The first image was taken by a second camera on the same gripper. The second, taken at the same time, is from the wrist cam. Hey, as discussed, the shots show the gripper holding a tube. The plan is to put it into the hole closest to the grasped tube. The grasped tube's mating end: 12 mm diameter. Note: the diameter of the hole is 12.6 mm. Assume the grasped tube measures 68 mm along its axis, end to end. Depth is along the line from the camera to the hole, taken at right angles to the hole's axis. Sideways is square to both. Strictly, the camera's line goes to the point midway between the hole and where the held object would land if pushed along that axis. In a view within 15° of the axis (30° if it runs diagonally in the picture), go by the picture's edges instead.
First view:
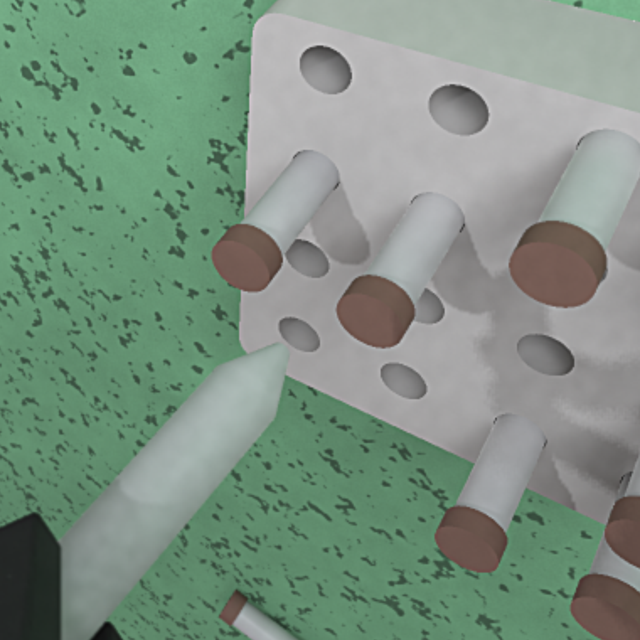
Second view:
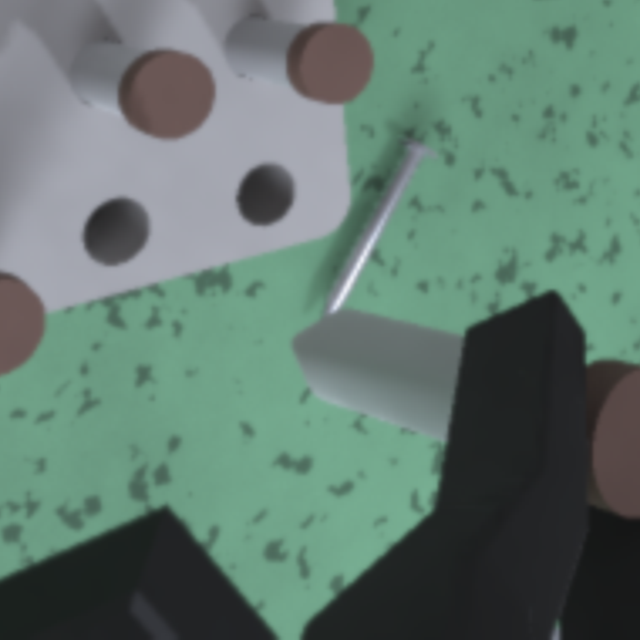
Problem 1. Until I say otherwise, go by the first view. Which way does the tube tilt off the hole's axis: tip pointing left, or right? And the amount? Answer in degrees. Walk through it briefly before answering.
Tip at (282, 349)
50 mm back along its center line: (82, 578)
If it were straight, that would be at (114, 590)
The difference has a component of 33.5 px left
At about 7.47 px/mm, that's 33.5 / 7.47 = 4.5 mm
Its back end leans asin(4.5 / 50) = 5° that way, so its tip points right
So: 5 degrees right
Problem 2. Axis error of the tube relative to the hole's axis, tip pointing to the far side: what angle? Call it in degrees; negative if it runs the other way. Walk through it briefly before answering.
If it were straight, the tube would be seen about 53° from end-on
It's seen about 60° from end-on
Its back end leans 60 - 53 = 7° to the far side, so its tip points to the near side
So: -7
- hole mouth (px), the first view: (458, 110)
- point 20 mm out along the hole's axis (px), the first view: (421, 163)
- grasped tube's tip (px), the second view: (300, 343)
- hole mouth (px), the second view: (117, 231)
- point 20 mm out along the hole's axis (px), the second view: (152, 253)
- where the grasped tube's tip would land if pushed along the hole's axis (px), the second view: (124, 234)
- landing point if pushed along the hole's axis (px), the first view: (452, 105)
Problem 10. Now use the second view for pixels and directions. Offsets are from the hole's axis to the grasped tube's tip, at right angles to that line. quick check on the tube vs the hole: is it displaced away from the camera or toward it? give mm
away from the camera, 1.5 mm
